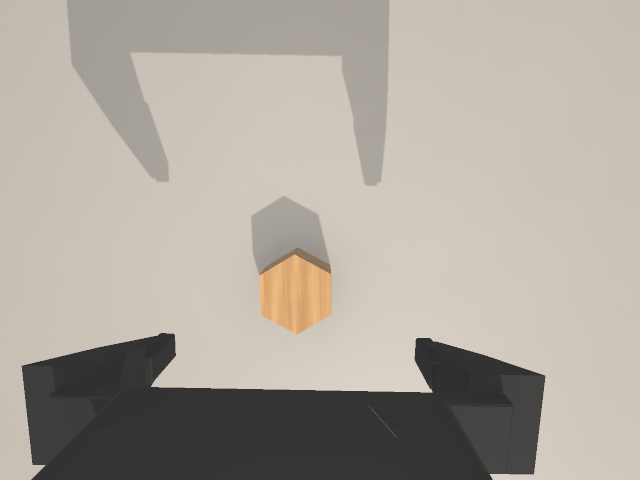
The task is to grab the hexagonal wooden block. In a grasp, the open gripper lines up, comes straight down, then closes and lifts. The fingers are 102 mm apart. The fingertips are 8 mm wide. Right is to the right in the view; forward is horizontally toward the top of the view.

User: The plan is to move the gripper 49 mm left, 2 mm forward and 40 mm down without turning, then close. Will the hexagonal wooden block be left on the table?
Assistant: Yes.

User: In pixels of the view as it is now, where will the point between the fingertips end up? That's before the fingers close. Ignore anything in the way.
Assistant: (209, 311)

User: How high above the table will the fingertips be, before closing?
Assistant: 16 mm

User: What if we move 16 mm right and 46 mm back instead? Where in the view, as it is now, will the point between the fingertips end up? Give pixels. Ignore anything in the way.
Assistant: (332, 445)

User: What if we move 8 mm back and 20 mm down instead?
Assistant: (298, 345)

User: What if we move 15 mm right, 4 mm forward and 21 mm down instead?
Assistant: (328, 320)

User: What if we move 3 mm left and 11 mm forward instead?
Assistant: (288, 321)

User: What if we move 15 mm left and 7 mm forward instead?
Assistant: (260, 331)

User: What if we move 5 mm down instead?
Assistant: (296, 342)

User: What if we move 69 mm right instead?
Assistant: (456, 347)
